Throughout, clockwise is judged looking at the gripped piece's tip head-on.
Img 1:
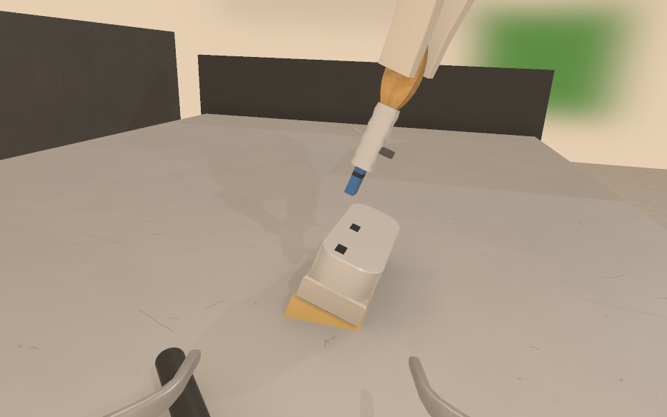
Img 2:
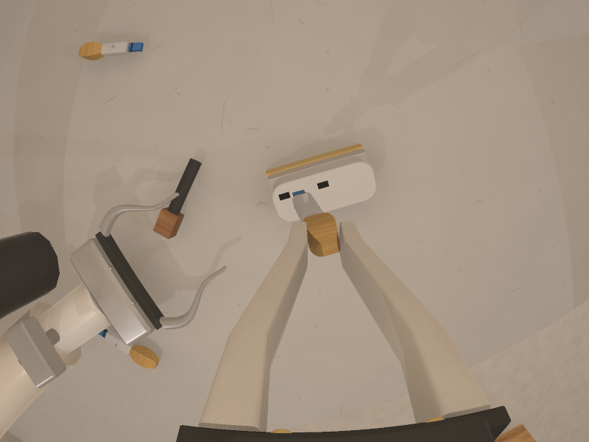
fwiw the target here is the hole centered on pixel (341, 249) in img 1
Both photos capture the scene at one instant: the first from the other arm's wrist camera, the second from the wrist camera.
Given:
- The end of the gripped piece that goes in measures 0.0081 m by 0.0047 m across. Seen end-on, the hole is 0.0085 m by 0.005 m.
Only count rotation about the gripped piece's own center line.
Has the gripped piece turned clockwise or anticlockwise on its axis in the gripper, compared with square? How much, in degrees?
Clockwise, 11.7°
